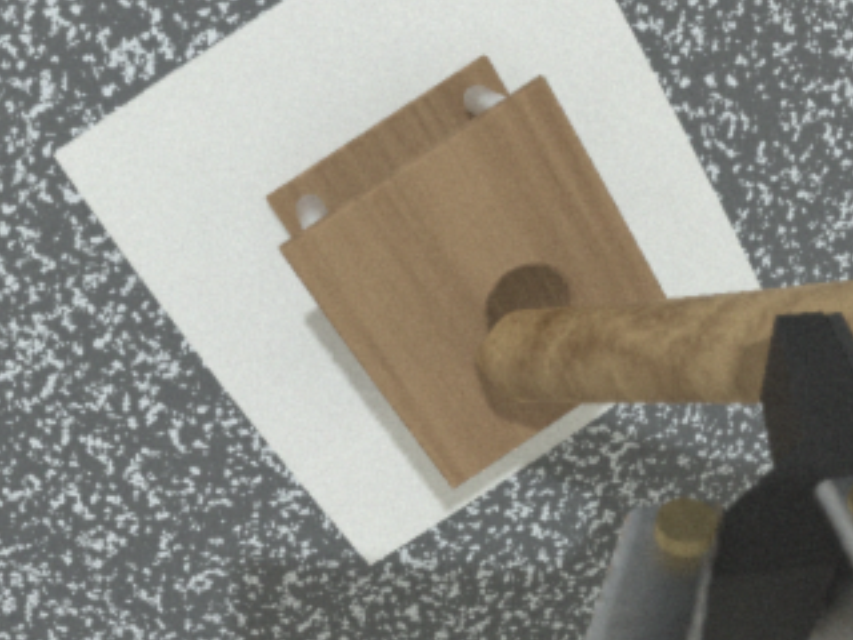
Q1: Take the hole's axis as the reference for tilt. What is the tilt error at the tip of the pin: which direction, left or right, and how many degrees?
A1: Left, 26°

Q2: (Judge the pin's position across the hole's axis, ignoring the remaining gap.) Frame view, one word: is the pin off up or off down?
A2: down

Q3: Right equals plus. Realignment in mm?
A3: 7.9 mm

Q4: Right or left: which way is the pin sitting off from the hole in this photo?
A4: left

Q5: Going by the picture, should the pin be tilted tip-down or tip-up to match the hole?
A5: tip-up
